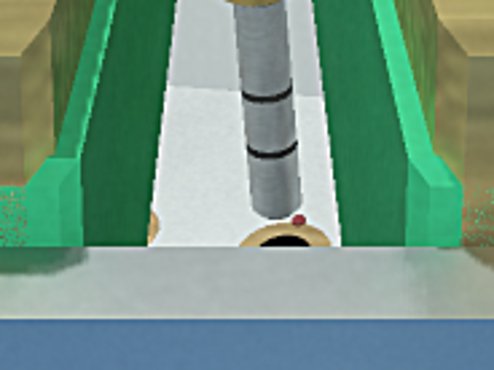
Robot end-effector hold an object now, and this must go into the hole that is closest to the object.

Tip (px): [277, 209]
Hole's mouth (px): [283, 253]
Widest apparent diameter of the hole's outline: 56 px
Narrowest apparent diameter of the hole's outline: 36 px
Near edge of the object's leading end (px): [278, 220]
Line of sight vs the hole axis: 53.7°
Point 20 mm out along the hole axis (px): [263, 111]
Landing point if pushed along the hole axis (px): [283, 253]
